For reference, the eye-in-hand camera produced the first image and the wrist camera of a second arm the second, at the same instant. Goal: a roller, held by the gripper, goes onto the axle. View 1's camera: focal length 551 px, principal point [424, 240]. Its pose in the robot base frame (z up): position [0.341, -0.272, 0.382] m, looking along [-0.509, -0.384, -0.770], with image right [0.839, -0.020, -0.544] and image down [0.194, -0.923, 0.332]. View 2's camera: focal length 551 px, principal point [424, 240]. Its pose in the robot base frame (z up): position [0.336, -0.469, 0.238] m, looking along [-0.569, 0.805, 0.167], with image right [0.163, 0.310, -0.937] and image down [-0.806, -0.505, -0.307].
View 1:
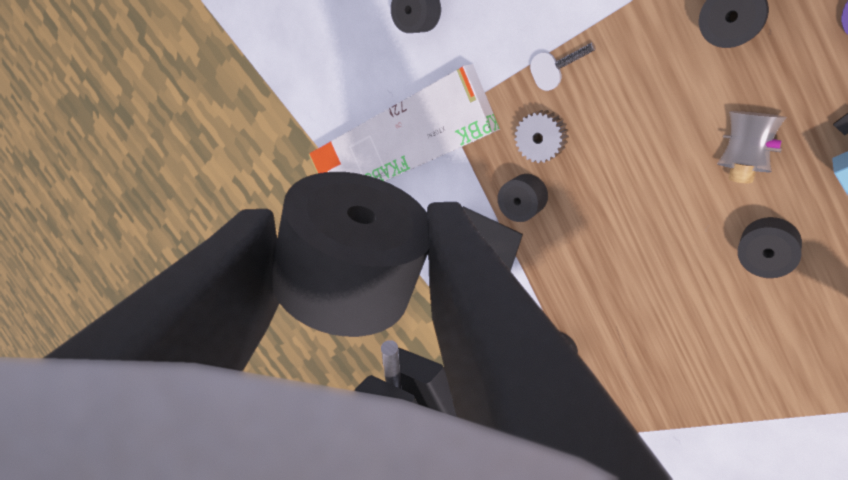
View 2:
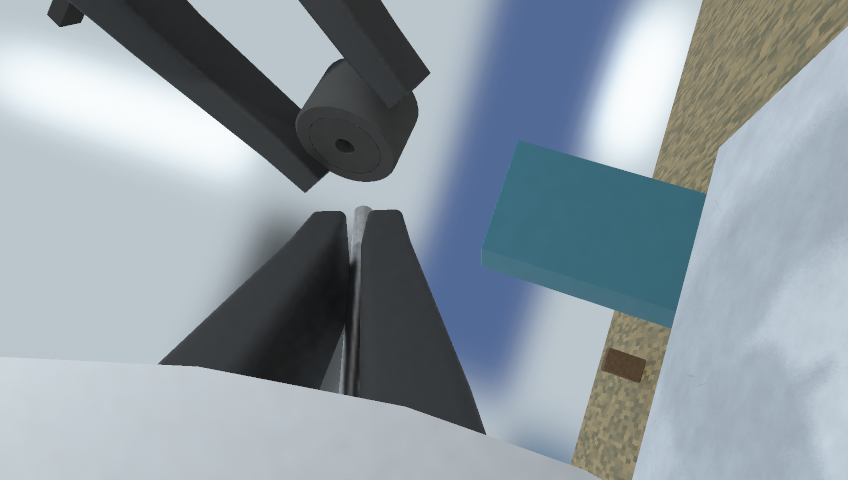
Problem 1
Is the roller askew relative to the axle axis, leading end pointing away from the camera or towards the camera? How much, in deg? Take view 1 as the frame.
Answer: towards, 7°
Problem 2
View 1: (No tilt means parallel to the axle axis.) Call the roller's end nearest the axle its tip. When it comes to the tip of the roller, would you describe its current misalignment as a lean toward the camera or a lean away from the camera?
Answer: Toward
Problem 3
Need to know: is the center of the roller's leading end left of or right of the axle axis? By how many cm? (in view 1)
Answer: left, 0.95 cm
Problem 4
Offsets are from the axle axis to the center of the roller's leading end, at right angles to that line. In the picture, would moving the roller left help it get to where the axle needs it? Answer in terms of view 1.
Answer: No
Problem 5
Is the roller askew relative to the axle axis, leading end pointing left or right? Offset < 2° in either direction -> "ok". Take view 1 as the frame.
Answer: left
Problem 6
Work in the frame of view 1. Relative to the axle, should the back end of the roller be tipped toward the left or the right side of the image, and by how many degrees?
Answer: Toward the left side, 19 degrees
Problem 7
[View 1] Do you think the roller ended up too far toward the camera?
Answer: Yes
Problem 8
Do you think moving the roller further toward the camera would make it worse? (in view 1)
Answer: Yes
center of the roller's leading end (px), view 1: [341, 285]
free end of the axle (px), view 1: [389, 347]
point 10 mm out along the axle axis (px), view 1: [387, 328]
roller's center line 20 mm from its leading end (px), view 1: [360, 218]
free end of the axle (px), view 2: [363, 212]
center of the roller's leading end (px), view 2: [344, 146]
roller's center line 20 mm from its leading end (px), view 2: [369, 102]
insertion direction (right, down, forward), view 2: [0.02, 0.76, -0.65]
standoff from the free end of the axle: 3.22 cm
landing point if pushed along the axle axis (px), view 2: [335, 227]
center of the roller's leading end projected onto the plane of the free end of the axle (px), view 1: [355, 356]
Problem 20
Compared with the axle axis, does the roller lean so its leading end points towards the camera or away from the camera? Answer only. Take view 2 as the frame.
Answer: away
